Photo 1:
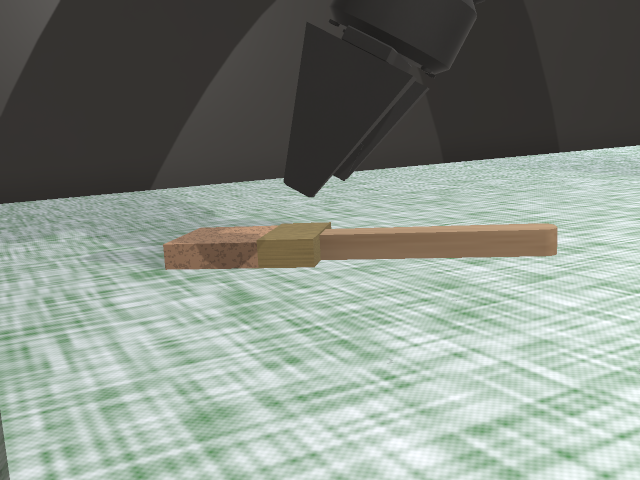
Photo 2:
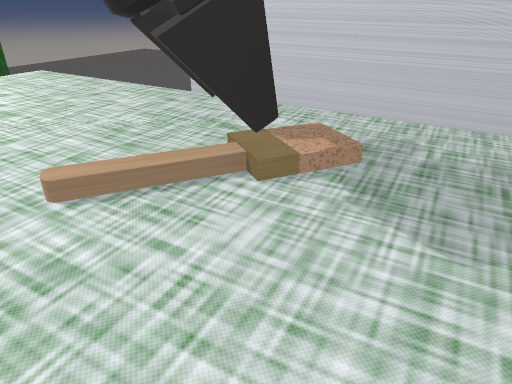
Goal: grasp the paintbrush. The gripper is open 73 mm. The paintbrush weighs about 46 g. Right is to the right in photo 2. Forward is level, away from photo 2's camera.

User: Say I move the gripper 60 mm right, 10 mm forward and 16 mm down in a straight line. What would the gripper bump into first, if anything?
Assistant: Nothing
